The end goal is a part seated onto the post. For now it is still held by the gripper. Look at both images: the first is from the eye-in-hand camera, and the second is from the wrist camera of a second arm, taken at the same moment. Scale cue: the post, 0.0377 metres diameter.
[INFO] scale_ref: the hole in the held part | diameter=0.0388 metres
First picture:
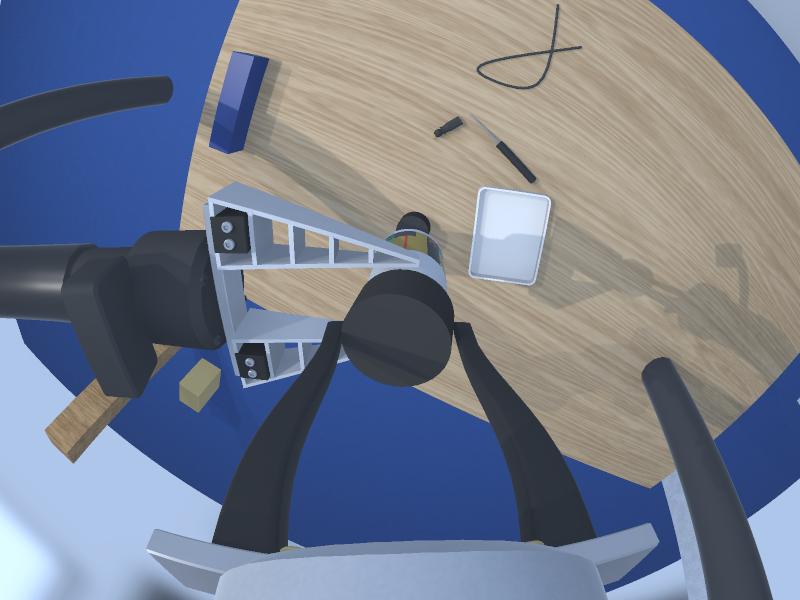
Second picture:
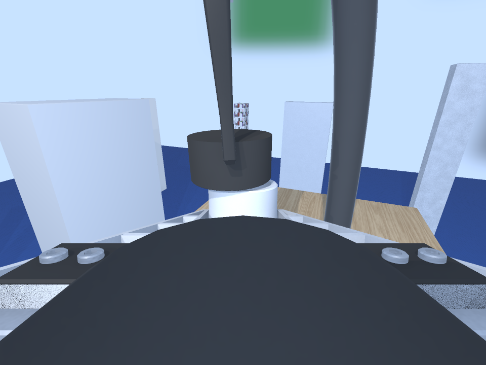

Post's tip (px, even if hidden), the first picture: (404, 322)
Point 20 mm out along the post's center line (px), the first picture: (402, 349)
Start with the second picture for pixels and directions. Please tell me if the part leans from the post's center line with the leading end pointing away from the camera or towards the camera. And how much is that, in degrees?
Away, 7 deg
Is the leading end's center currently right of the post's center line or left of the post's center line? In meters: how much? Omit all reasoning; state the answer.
Left, 0.006 m
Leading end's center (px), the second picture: (231, 176)
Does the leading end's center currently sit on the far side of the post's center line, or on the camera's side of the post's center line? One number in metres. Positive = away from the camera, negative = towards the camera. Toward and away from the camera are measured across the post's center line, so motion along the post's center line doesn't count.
0.000
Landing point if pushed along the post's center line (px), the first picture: (404, 310)
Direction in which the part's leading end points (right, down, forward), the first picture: [0.17, -0.47, 0.87]
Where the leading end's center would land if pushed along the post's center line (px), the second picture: (231, 182)
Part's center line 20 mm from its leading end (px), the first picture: (396, 340)
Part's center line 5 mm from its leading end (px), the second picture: (231, 167)
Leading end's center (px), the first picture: (404, 314)
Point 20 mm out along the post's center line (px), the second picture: (243, 145)
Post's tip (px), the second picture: (243, 182)
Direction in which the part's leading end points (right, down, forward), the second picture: [0.02, 0.94, 0.34]
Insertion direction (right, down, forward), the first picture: [0.05, -0.50, 0.87]
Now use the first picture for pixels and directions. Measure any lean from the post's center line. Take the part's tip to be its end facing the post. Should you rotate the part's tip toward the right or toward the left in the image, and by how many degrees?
Toward the left, 7°
